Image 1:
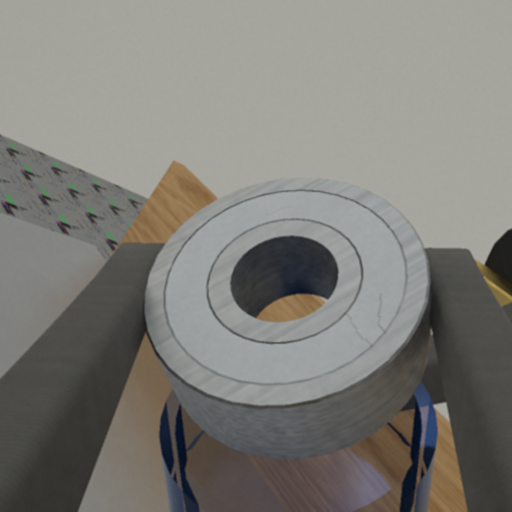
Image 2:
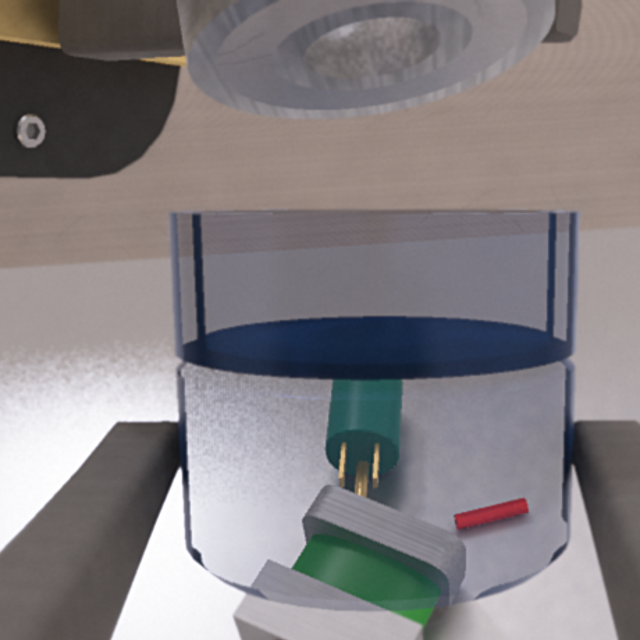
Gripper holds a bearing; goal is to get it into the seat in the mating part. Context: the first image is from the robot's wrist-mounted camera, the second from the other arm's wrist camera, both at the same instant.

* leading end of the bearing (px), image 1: (298, 334)
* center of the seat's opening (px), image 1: (298, 415)
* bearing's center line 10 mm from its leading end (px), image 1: (286, 288)
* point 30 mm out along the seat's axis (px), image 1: (297, 239)
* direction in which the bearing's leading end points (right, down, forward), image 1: [0.12, 0.67, 0.73]
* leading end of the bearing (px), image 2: (373, 50)
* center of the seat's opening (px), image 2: (375, 211)
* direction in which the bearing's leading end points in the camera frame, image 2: [0.17, 0.98, -0.06]
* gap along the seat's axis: 15 mm
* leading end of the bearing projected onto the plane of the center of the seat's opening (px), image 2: (374, 211)
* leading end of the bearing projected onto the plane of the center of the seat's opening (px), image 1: (298, 415)
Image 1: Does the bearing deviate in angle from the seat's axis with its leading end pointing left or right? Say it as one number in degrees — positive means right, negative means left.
8
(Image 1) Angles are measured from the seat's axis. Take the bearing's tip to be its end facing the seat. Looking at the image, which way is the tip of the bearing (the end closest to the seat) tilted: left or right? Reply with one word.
right
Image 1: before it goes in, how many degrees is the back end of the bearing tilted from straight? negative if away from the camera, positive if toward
+16°
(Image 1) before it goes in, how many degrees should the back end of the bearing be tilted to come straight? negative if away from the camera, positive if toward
-16°
